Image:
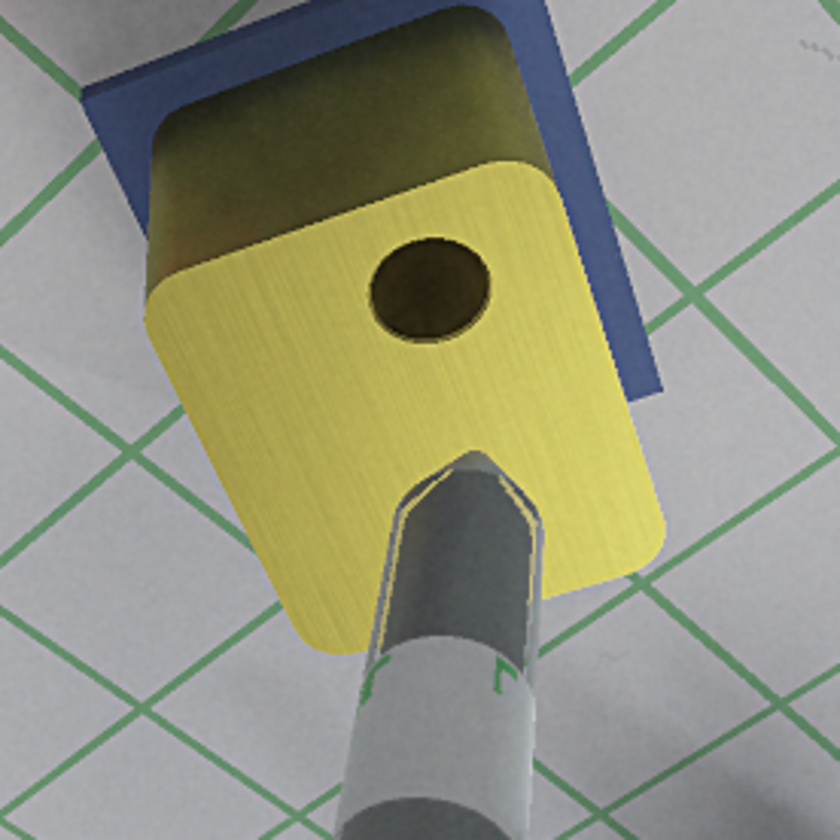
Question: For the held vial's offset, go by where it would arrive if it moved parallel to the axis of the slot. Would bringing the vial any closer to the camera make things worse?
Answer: Yes
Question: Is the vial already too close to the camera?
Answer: Yes
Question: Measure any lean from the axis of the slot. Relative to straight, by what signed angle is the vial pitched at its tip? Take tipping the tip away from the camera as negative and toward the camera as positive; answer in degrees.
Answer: -8°
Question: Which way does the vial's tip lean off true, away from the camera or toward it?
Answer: Away
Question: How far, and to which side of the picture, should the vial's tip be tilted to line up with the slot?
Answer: 9° to the left
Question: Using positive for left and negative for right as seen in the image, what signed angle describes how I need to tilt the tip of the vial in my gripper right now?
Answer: 9°
